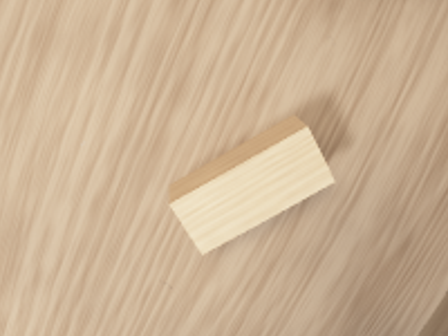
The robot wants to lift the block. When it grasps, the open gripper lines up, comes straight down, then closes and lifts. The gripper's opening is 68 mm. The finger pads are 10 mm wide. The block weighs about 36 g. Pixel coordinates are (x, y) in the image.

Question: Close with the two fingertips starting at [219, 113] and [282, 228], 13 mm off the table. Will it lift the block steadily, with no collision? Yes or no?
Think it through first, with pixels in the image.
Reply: Way in: clear.
The fingers overlap it by 14 mm from their tips.
Width at the pads: 30 mm
Once gripped, the pads press on it head-on.
Weight: about 36 g
Center of mass: [249, 183], 4 mm horizontally from the middle of where it's gripped
The pads can hold that.
Answer: Yes
